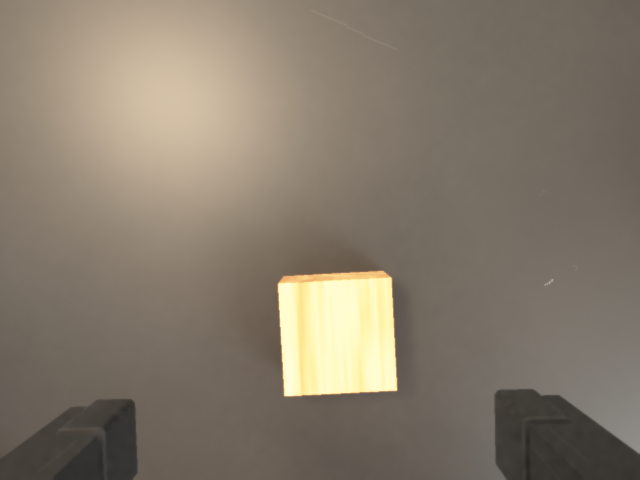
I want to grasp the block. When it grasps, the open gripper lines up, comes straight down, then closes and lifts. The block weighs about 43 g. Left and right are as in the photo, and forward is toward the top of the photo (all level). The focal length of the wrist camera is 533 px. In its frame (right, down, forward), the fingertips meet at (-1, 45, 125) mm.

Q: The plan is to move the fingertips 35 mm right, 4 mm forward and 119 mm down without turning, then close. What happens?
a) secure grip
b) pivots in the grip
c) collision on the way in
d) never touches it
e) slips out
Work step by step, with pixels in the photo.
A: Open fingertips: (304, 323) and (488, 318)
Their height above the table: 14 mm
Way in: a finger hits the block at (300, 311).
Answer: c

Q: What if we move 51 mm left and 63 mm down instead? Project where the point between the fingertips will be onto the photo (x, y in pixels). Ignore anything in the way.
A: (174, 361)

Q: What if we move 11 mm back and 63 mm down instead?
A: (317, 392)

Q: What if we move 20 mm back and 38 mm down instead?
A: (317, 446)

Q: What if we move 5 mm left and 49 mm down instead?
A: (302, 373)

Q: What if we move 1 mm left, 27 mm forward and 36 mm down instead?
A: (315, 298)

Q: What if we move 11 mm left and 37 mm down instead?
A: (279, 384)

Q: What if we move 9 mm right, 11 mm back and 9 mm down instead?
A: (350, 461)
